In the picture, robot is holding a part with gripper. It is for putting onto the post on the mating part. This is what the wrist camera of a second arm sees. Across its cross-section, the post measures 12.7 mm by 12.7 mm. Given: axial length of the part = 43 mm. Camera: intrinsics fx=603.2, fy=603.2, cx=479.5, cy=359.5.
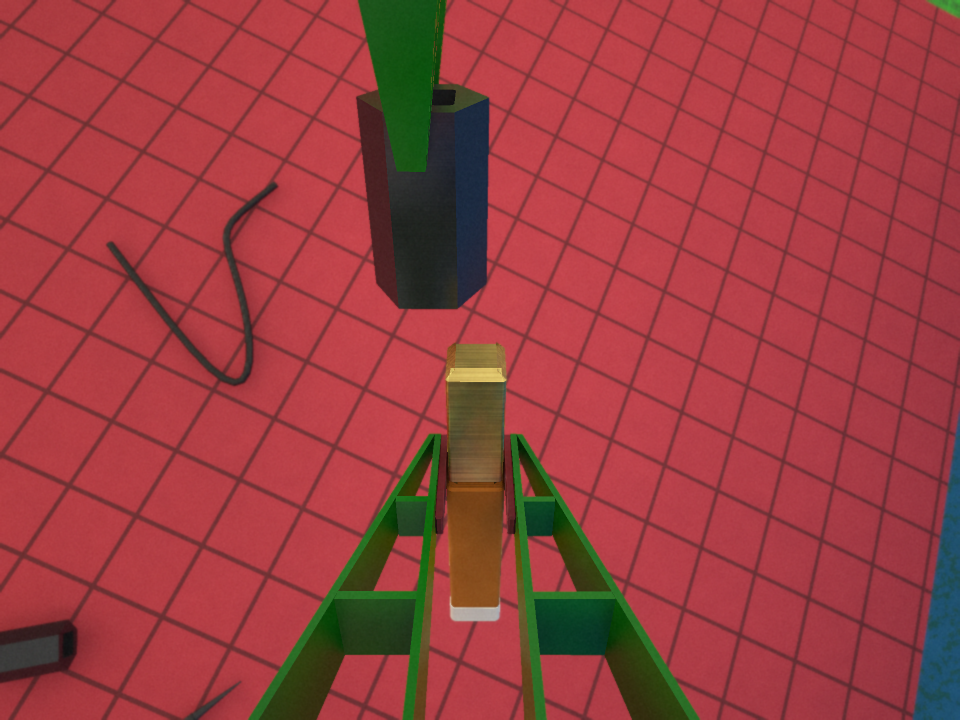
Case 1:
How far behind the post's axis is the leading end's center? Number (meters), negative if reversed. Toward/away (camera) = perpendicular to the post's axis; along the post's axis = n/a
0.0270
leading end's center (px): (431, 284)
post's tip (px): (476, 355)
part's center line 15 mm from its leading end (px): (428, 227)
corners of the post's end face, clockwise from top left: (452, 341), (500, 341), (501, 370), (450, 370)
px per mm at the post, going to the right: 4.7
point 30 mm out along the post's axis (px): (476, 222)
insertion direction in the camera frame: [-0.01, 0.80, 0.59]
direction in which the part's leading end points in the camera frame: [-0.01, 0.80, 0.59]
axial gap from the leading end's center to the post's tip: 0.0021 m
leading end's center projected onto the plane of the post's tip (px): (431, 292)
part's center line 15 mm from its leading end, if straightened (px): (428, 227)
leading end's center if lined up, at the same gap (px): (476, 347)
